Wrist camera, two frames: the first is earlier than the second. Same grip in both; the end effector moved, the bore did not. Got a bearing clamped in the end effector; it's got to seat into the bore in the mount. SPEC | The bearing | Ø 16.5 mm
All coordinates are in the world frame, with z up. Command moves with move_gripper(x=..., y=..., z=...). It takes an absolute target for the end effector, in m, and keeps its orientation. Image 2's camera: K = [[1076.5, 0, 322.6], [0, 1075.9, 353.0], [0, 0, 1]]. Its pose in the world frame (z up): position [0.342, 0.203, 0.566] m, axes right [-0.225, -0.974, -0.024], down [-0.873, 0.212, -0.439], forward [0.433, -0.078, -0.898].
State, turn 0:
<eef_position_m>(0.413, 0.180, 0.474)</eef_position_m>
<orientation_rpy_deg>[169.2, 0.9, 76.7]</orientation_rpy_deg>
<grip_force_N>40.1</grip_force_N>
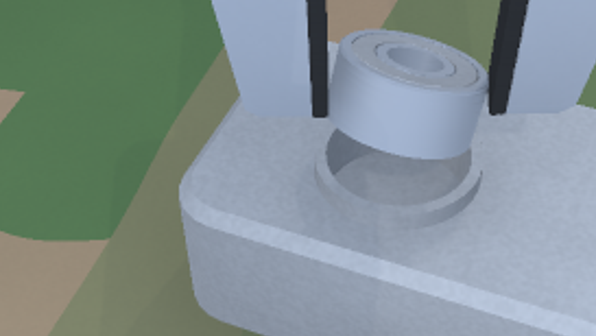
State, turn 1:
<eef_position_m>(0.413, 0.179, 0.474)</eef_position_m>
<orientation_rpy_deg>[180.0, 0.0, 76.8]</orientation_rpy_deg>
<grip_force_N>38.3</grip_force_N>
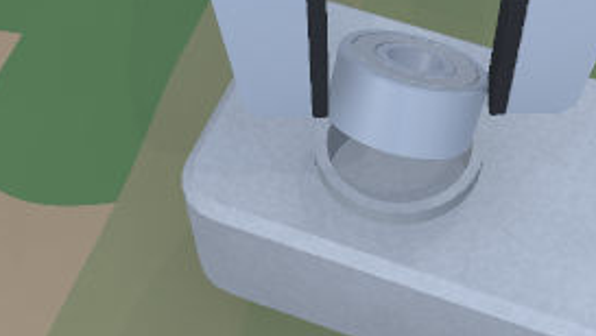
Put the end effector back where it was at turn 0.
move_gripper(x=0.413, y=0.180, z=0.474)
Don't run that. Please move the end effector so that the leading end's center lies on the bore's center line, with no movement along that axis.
move_gripper(x=0.416, y=0.178, z=0.474)
